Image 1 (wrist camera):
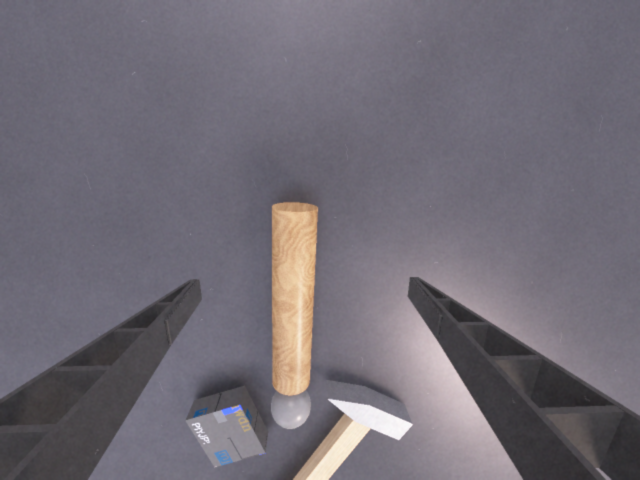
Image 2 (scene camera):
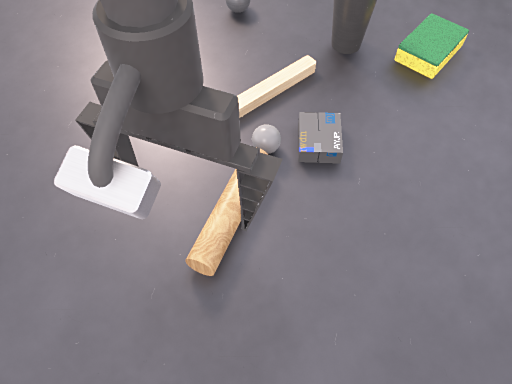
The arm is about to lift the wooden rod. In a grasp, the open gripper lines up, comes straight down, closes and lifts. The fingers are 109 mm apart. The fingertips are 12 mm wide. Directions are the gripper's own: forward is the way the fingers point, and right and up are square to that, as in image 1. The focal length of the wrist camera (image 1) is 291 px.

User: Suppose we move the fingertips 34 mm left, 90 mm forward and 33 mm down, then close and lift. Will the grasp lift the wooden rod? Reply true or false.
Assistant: true

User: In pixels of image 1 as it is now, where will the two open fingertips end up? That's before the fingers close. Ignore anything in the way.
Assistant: [200, 274] and [330, 272]

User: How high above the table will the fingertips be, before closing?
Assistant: 14 mm
